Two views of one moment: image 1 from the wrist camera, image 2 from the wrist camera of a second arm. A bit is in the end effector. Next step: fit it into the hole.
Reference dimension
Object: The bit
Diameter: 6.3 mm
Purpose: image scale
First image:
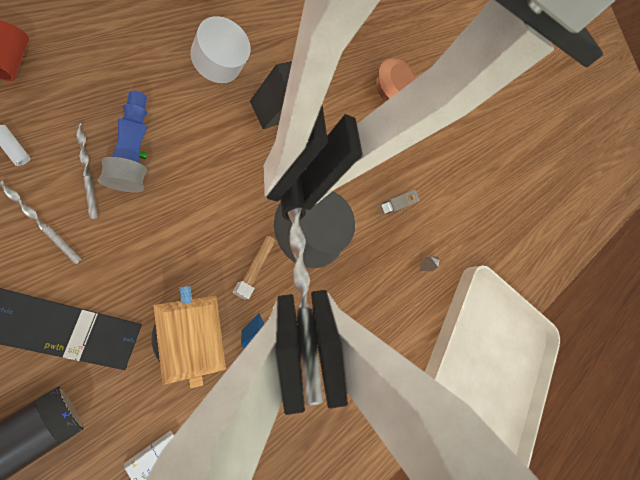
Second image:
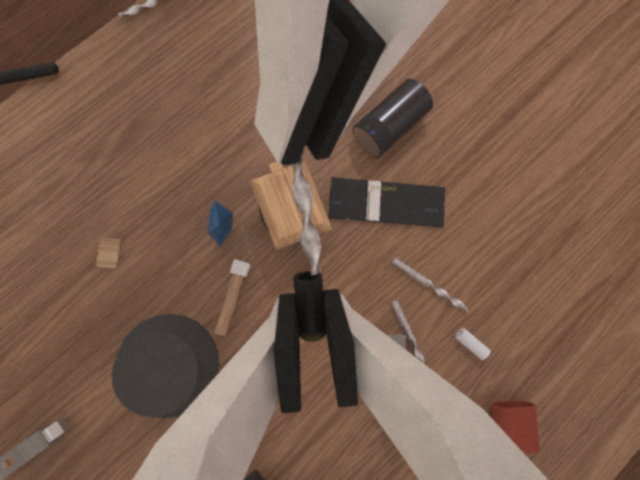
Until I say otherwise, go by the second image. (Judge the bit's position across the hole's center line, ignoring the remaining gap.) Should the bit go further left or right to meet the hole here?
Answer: left
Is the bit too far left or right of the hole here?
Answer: right
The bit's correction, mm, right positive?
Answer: -3 mm
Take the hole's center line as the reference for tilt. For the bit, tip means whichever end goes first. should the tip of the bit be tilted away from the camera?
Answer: yes
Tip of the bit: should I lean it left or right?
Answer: Left.
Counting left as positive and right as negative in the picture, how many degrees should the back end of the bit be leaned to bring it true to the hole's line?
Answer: -5°
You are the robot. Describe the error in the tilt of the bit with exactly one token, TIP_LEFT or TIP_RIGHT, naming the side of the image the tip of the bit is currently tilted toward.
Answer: TIP_RIGHT
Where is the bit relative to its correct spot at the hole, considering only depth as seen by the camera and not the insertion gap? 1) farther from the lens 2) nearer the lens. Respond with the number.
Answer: 2
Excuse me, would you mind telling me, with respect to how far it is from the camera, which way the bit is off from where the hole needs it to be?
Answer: Too near the camera
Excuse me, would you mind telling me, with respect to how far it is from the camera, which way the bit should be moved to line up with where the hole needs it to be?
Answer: Farther from the camera
